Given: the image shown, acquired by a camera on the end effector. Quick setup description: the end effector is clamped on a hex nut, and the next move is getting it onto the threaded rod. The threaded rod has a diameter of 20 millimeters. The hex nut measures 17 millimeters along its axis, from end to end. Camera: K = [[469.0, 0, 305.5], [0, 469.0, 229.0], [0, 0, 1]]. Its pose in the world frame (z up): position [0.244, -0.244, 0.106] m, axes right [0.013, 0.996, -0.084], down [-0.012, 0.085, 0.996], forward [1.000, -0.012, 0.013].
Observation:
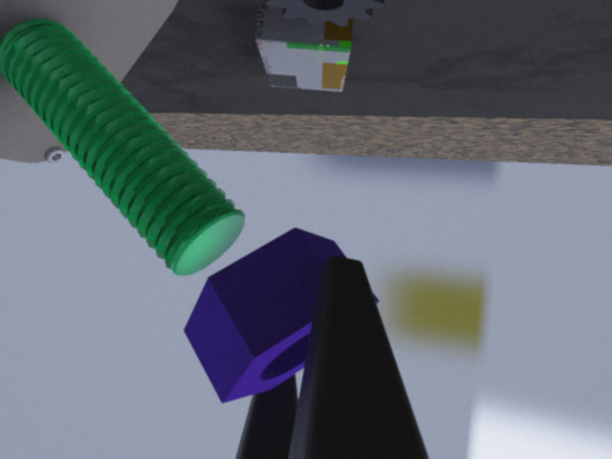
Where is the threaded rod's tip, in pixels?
(211, 245)
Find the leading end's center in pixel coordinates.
(261, 282)
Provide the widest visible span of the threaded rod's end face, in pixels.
86
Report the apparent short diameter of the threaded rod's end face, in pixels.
30
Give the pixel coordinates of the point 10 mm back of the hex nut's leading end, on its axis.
(286, 321)
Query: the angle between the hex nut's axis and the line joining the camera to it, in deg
69
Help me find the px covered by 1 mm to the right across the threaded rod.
4.8
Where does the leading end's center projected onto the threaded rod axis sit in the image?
(250, 288)
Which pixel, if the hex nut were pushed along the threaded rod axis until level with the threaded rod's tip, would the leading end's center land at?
(223, 241)
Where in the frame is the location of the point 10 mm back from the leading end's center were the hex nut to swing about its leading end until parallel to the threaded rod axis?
(293, 317)
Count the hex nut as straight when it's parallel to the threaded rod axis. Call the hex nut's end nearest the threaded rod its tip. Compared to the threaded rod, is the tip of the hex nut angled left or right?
Right.
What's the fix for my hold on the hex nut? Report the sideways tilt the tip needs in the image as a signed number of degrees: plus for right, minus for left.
-9°
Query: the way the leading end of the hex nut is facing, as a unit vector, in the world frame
[0.40, -0.61, -0.69]
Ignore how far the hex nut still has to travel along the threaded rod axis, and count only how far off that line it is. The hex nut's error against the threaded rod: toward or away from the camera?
Away
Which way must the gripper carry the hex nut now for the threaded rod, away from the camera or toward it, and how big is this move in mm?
Toward the camera, 2.5 mm.
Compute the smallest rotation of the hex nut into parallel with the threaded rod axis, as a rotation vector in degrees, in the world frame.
[-8, 5, -9]
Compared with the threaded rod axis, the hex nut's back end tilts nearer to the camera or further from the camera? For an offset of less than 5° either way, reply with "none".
nearer
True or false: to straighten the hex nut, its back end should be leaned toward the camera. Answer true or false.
false
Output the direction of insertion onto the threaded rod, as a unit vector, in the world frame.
[0.24, -0.74, -0.63]
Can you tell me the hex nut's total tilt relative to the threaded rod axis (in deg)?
13
